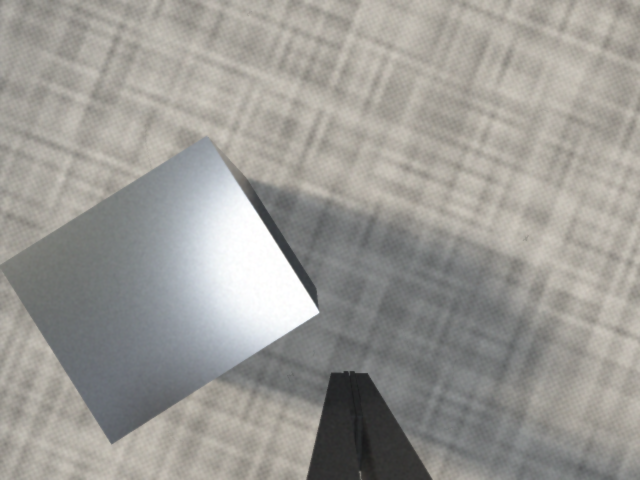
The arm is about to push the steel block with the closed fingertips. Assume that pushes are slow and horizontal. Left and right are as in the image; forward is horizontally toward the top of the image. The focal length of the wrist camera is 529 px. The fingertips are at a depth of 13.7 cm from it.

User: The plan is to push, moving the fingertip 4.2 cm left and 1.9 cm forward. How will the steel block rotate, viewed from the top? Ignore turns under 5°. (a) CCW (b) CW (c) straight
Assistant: b
